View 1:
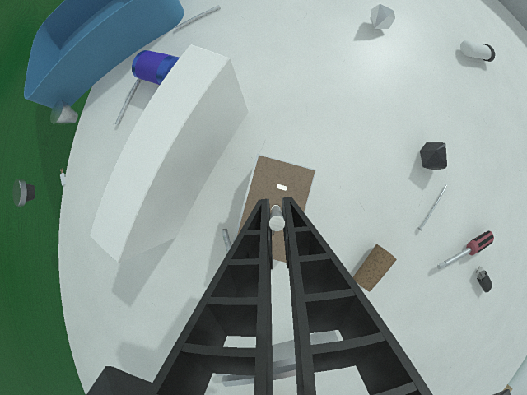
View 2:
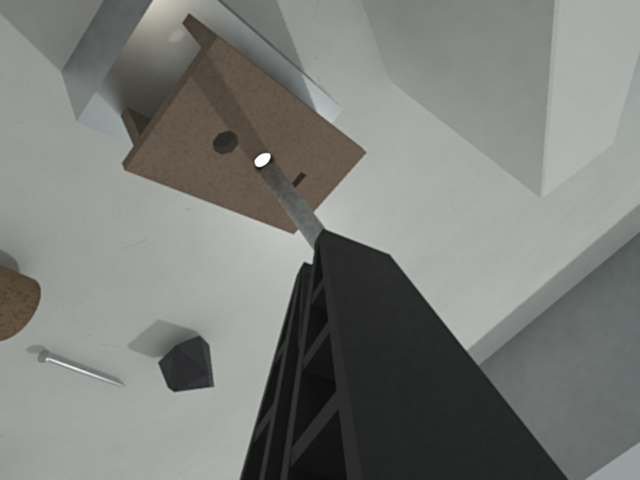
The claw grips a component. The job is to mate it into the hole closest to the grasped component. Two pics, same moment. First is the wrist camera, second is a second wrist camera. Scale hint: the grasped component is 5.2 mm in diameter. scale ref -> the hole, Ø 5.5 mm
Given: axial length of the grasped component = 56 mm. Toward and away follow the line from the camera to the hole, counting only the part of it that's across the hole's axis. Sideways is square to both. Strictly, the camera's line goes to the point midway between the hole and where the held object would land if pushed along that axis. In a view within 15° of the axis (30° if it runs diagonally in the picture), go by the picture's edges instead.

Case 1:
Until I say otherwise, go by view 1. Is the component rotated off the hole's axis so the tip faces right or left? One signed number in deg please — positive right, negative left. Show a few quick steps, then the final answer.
Tip at (276,209)
50 mm back along its center line: (276,221)
If it were straight, that would be at (276,221)
The difference has a component of 0.0 px left
At about 2.8 px/mm, that's 0.0 / 2.8 = 0.0 mm
Its rear end leans asin(0.0 / 50) = 0° that way
So: 0
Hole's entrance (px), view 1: (275,209)
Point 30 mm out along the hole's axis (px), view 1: (276,214)
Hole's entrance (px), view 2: (264,163)
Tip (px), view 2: (269,171)
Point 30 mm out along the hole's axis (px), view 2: (319,239)
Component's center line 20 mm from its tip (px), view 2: (305,220)
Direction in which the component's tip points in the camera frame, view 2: [-0.48, -0.66, 0.58]
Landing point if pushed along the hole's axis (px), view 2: (264,164)
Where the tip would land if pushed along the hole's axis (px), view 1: (276,209)
